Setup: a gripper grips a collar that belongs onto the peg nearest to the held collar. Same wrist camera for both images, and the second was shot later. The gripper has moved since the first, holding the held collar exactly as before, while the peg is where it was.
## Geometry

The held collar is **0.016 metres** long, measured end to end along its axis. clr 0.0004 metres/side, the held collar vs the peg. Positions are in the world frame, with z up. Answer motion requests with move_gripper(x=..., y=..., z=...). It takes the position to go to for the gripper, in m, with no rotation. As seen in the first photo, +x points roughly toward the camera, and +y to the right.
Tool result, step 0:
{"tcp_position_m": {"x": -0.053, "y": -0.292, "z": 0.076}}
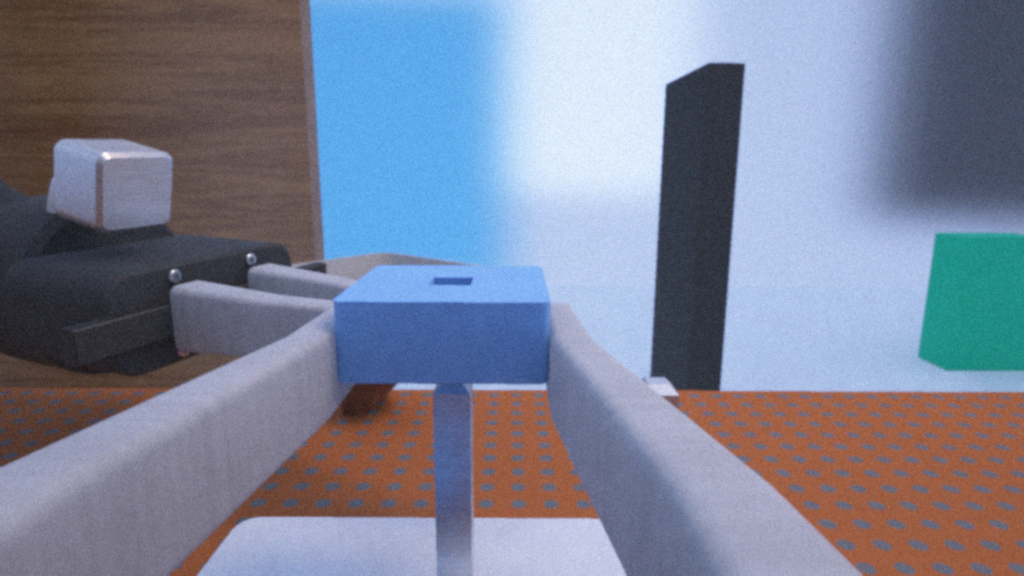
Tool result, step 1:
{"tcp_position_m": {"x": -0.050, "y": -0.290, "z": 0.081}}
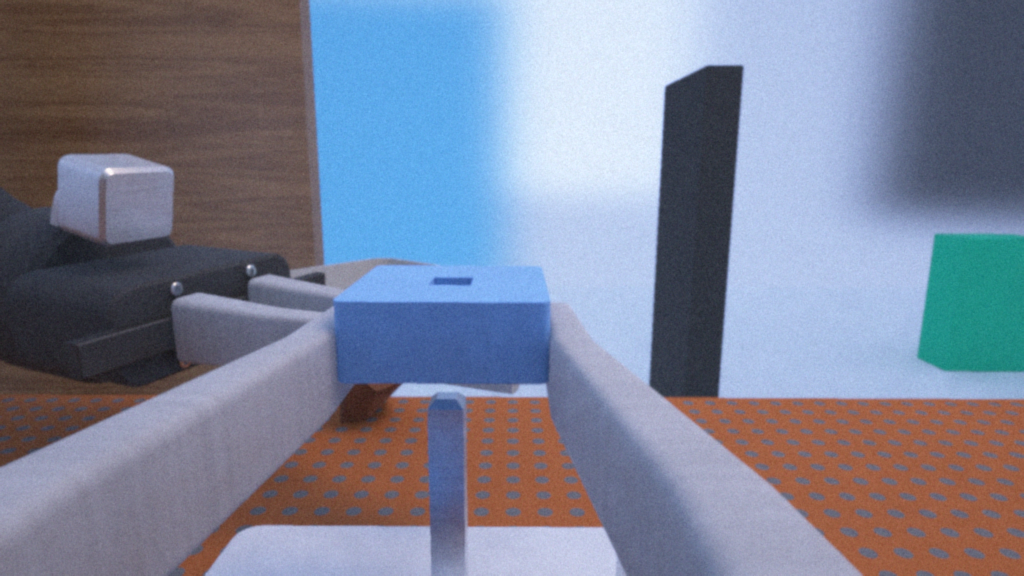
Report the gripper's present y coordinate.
-0.290
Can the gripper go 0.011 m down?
move_gripper(x=-0.050, y=-0.290, z=0.070)
